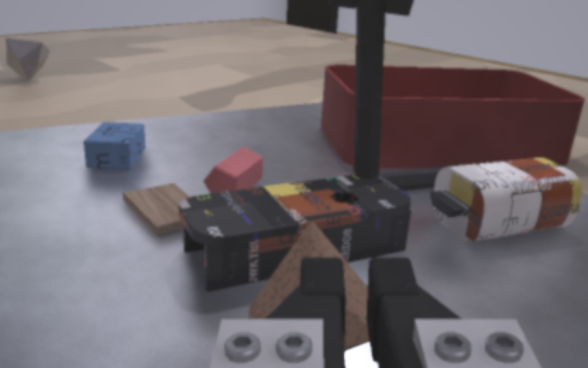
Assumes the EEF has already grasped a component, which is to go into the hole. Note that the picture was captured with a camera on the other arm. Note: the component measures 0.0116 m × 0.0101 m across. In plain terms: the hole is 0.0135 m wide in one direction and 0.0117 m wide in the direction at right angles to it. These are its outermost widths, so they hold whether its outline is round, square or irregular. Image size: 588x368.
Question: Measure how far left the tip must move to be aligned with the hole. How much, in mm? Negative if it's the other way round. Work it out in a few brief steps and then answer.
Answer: Tip at (366, 173), hole at (344, 197)
Gap along the axis ≈ 11.2 mm
Pushed straight in, it lands at (363, 195)
Its miss has a component of 19.1 px right
Scale that way ≈ 2.22 px/mm
Offset = 19.1 / 2.22 = 8.6 mm
Final answer: 8.6

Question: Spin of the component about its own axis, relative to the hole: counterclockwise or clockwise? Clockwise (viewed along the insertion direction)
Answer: Clockwise

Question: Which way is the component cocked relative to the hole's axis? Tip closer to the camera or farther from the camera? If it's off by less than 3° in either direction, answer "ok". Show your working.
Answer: If it were straight, the component would be seen about 69° from end-on
It's seen about 61° from end-on
Its back end leans 69 - 61 = 8° closer to the camera, so its tip points farther from the camera
Final answer: Farther

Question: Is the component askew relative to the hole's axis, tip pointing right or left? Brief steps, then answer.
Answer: Tip at (366, 173)
50 mm back along its center line: (369, 64)
If it were straight, that would be at (378, 60)
The difference has a component of 9.0 px left
At about 2.47 px/mm, that's 9.0 / 2.47 = 3.6 mm
Its back end leans asin(3.6 / 50) = 4° that way, so its tip points right
Final answer: Right

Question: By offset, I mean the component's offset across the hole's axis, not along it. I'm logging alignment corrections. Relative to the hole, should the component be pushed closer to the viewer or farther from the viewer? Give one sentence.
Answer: It should be pushed closer to the viewer.

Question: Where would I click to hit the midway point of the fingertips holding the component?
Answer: (369, 10)

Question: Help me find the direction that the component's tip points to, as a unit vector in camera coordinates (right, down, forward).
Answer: [0.02, 0.86, 0.51]

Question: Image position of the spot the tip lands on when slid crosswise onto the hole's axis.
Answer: (346, 174)
